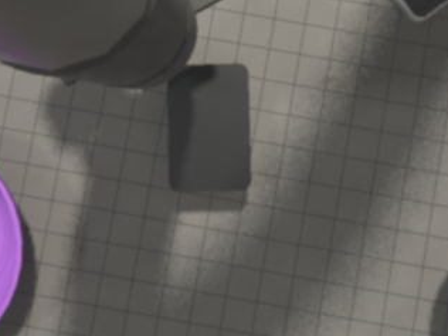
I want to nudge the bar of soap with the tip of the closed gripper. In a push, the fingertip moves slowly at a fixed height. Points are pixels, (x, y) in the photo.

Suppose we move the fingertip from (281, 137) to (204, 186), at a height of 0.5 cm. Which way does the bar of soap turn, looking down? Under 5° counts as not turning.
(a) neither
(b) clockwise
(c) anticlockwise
b
